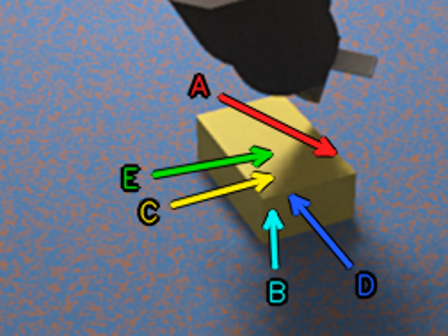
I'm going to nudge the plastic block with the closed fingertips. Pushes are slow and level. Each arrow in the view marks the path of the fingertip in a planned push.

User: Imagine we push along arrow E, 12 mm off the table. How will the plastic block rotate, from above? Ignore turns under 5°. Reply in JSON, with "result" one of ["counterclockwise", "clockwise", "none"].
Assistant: {"result": "clockwise"}
